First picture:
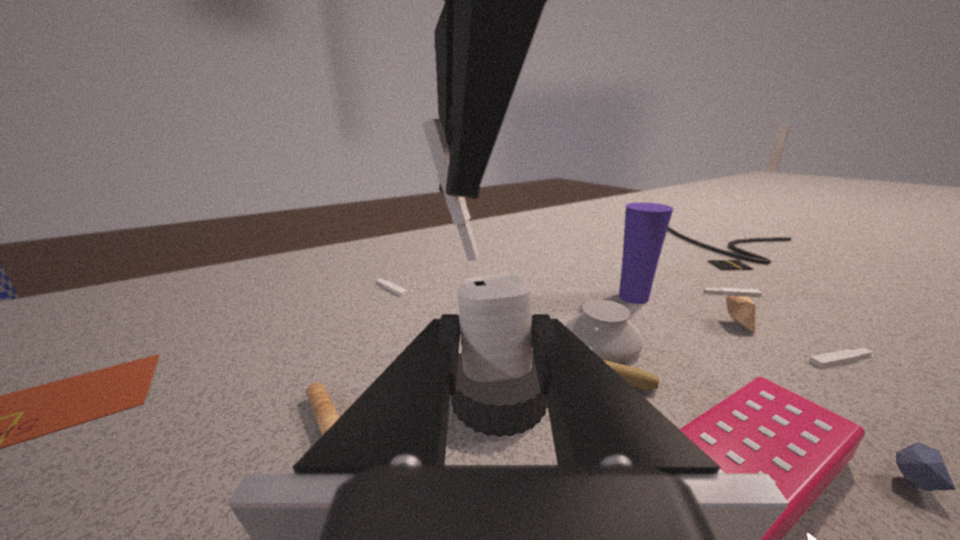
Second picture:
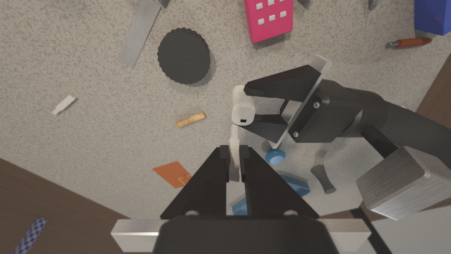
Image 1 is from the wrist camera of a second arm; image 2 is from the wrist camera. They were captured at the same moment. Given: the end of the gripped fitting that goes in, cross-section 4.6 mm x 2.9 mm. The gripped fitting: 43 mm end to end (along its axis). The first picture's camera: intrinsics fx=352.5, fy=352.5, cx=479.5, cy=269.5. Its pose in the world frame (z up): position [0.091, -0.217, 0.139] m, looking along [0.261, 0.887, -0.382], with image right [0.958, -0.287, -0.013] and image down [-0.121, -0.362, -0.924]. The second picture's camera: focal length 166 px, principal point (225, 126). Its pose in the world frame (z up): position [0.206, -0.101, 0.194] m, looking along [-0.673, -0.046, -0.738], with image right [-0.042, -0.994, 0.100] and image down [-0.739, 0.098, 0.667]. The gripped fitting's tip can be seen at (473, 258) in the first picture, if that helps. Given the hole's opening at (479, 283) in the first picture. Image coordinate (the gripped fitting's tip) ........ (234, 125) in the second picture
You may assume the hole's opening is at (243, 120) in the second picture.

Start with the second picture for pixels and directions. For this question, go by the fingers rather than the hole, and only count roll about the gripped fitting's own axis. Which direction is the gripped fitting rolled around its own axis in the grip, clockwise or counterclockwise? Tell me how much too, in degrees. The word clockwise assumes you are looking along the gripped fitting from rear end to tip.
Can't tell exactly from this view: probably between 52° clockwise and 16° clockwise. A closer look or another angle would help.

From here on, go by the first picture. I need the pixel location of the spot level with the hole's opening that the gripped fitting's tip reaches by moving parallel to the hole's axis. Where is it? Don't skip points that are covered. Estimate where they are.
(474, 276)

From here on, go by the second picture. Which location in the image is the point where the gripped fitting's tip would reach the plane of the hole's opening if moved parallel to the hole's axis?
(234, 120)

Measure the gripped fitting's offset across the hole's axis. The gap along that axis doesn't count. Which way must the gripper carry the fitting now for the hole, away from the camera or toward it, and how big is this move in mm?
Away from the camera, 1 mm.

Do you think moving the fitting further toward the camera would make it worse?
Yes

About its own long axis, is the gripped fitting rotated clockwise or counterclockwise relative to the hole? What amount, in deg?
Can't tell exactly from this view: somewhere between 35° clockwise and 2° counterclockwise. I'd look again from closer, or from another side.

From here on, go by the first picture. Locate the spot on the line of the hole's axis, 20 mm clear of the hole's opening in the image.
(476, 218)

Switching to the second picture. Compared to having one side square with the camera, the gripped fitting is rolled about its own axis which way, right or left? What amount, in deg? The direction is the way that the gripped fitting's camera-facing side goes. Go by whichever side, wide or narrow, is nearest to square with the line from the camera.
Can't tell exactly from this view: probably between 13° right and 67° right. I'd look again from closer, or from another side.

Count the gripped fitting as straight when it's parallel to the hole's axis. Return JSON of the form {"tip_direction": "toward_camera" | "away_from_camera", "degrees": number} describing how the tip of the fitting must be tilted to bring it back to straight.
{"tip_direction": "away_from_camera", "degrees": 14}

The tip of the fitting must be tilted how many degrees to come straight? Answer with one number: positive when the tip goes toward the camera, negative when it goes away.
-14°

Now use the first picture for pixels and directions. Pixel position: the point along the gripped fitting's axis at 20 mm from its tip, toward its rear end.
(455, 198)

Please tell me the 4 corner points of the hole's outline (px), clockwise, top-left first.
(473, 281), (483, 280), (486, 285), (475, 286)

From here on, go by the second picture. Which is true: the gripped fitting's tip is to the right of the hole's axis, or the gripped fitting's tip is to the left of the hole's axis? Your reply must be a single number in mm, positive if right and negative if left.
-7

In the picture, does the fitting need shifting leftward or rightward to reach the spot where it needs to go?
It needs shifting rightward.
